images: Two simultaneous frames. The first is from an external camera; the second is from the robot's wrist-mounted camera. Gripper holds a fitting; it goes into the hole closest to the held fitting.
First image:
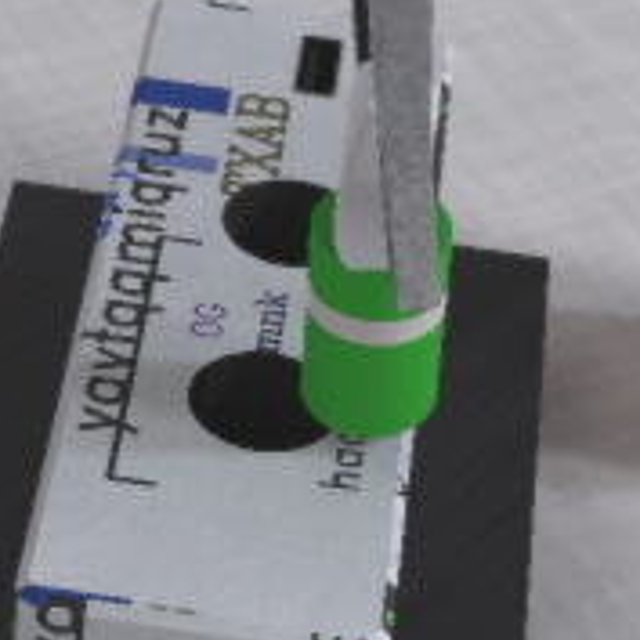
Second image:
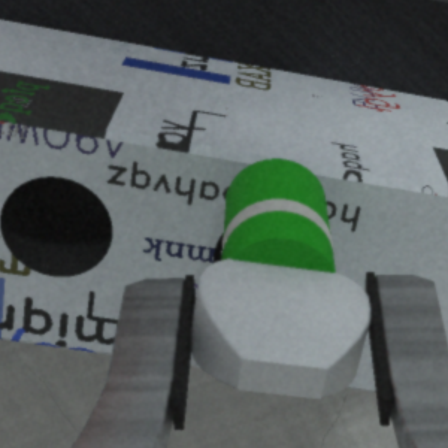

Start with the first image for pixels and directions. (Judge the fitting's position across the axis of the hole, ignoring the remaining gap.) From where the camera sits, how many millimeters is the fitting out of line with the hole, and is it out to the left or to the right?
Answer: 11.2 mm, to the right

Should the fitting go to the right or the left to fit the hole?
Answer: It should go to the left.

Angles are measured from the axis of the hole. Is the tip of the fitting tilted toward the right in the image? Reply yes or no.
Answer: yes
